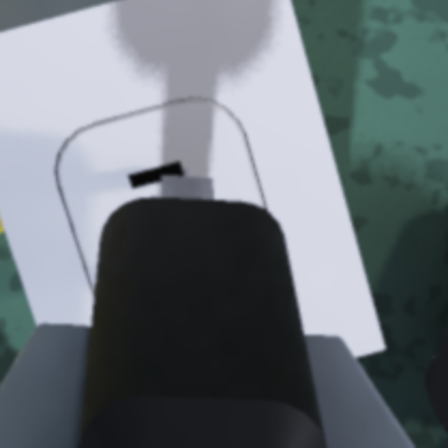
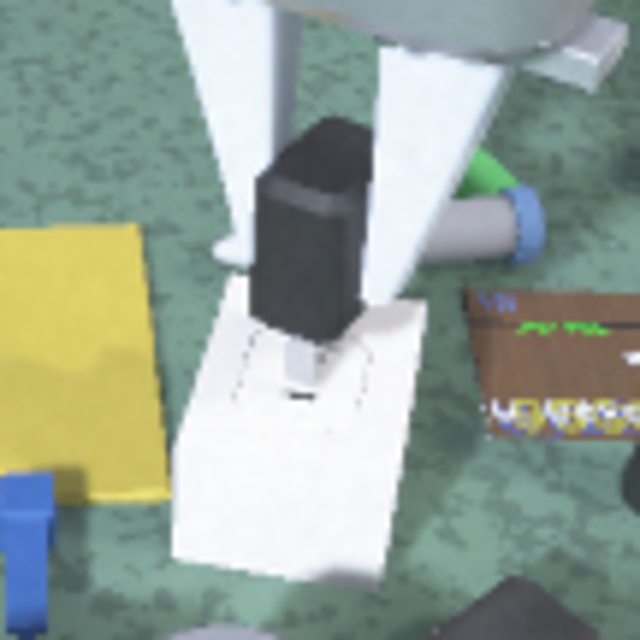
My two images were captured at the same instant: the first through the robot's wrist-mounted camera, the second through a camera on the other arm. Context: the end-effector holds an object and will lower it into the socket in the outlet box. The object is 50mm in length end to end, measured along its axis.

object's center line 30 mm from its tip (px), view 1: x=189, y=403
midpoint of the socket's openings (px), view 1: x=169, y=219
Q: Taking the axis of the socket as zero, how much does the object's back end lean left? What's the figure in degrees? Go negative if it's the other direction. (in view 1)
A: 0
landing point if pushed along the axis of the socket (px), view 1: x=183, y=215
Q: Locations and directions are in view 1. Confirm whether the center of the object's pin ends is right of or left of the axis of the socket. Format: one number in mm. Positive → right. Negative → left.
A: 1.7
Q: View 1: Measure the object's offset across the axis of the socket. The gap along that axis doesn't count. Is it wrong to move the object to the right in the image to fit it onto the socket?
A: Yes
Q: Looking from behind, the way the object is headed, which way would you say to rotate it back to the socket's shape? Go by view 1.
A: Counterclockwise.
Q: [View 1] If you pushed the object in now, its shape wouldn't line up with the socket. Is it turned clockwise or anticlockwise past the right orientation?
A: It's turned clockwise past it.
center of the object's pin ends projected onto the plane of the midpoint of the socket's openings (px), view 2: x=312, y=376
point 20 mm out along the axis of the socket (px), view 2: x=310, y=296
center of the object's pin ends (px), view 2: x=313, y=365
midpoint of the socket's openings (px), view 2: x=303, y=375
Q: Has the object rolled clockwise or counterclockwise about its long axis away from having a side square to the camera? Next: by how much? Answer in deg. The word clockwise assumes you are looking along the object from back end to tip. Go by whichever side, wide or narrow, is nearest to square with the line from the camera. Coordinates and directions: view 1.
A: clockwise, 5°
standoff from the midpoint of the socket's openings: 2.8 mm
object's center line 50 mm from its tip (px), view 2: x=332, y=155
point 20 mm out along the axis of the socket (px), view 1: x=170, y=321
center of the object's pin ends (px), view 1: x=183, y=227
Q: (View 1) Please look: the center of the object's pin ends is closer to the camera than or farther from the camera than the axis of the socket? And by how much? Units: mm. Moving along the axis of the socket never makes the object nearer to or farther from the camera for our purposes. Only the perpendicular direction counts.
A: closer, 0.5 mm
